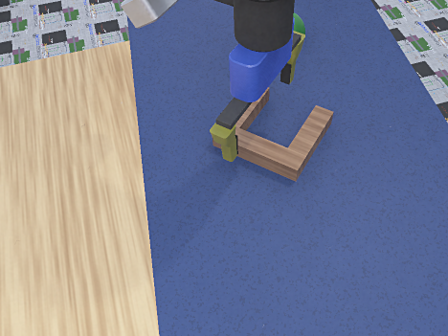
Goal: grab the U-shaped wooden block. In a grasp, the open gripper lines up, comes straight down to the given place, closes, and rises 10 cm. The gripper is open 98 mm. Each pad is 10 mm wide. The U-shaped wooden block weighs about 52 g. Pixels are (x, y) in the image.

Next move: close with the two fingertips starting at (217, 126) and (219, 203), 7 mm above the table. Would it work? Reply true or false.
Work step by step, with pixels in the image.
Way in: clear.
The fingers overlap it by 11 mm from their tips.
They only catch its edge, so the first finger pushes it aside.
Answer: false
